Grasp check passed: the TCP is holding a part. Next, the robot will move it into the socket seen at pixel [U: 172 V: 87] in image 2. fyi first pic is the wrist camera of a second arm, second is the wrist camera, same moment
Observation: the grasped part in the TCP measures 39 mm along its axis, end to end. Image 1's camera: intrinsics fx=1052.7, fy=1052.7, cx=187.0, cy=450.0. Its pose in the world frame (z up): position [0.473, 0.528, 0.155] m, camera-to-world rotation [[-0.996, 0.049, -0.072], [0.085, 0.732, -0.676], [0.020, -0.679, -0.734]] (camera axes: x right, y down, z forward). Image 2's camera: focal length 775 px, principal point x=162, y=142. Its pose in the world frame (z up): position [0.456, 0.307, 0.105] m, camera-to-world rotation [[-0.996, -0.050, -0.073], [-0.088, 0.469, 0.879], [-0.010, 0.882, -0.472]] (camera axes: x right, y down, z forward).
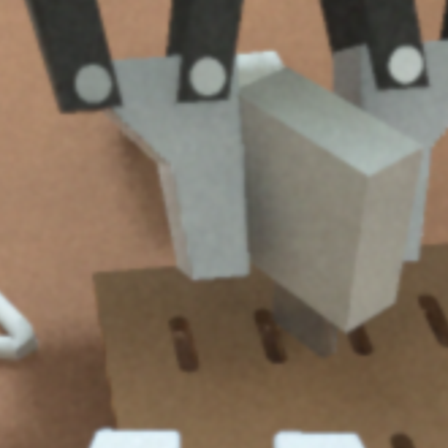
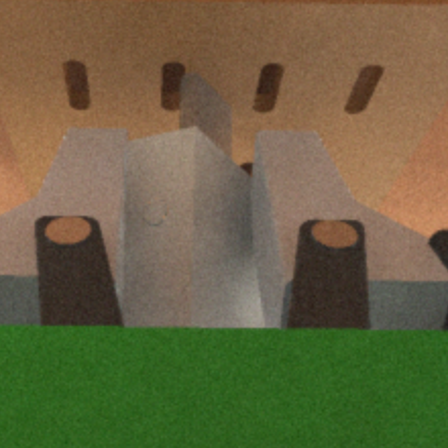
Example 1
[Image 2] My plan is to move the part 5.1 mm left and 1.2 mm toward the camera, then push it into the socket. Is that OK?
Not yet. Turn the part 30 degrees clockwise, as seen from its tail end. Then make that move, and push it straight in.

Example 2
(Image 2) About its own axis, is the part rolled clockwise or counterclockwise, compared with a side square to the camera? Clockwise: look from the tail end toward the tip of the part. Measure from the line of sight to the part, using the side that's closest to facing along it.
counterclockwise

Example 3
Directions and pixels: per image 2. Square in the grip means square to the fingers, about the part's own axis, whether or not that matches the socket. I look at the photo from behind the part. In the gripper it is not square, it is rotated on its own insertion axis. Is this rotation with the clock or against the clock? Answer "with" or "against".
against

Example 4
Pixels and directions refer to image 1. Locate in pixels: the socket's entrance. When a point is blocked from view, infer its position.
x=269, y=335

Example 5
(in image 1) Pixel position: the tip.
x=302, y=335

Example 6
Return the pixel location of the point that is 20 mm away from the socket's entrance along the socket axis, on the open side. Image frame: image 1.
x=280, y=231

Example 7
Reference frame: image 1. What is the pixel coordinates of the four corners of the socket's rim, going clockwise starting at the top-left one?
x=251, y=309, x=271, y=308, x=289, y=362, x=268, y=364

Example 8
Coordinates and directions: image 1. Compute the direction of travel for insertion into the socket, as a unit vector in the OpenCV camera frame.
[-0.02, 0.68, 0.73]

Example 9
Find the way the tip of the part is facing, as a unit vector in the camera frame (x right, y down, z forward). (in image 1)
[0.01, 0.65, 0.76]

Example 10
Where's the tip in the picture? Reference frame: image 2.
x=207, y=93

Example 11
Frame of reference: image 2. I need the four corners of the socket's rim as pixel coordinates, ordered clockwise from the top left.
x=161, y=61, x=185, y=62, x=182, y=111, x=160, y=110

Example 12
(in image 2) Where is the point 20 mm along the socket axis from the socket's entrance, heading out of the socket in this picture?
x=172, y=214

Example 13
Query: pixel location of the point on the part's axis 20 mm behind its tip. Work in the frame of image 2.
x=204, y=221

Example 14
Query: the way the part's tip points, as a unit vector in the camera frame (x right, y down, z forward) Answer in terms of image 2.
[0.04, -0.89, 0.44]

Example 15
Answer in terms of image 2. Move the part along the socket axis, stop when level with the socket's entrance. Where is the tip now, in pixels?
x=207, y=91

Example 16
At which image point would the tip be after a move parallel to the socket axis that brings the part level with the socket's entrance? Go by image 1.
x=302, y=336

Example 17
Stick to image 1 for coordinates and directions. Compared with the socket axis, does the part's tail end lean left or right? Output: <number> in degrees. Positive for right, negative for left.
-1
